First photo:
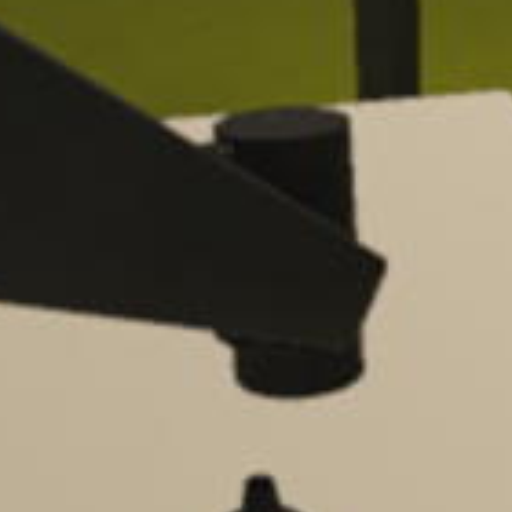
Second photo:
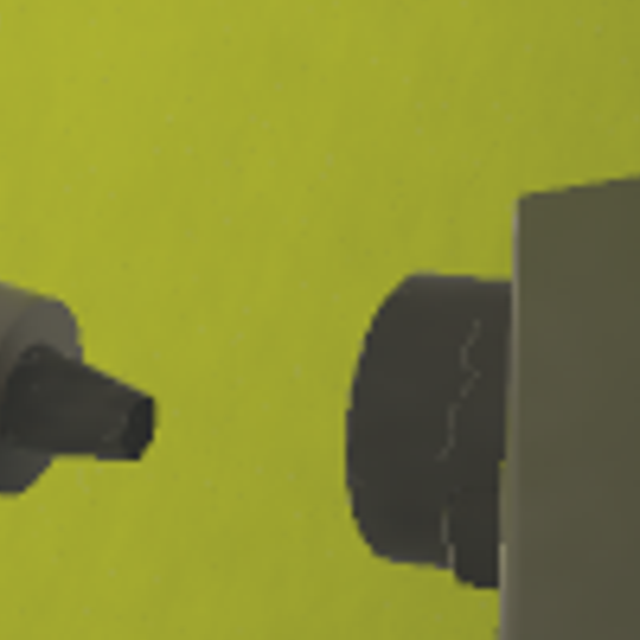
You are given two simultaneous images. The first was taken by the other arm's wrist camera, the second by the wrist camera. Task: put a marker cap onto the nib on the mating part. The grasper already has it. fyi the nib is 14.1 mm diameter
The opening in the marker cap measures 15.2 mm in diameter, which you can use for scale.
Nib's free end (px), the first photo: (259, 481)
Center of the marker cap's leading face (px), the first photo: (299, 374)
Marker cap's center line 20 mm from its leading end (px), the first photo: (289, 231)
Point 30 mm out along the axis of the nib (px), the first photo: (245, 284)
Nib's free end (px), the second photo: (140, 428)
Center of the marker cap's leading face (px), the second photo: (404, 417)
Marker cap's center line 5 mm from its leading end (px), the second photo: (482, 426)
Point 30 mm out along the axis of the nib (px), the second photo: (602, 556)
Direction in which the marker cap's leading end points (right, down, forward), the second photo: [-0.85, -0.12, 0.51]
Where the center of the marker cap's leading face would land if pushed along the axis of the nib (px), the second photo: (196, 362)
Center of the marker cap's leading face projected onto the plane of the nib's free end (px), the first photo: (304, 464)

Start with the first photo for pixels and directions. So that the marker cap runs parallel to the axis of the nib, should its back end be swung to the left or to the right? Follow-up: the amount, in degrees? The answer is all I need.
0.7° right

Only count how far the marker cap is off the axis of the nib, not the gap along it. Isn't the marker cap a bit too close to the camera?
No

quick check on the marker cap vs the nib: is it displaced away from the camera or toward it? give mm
away from the camera, 3.4 mm

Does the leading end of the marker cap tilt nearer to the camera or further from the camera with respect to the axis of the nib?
Nearer
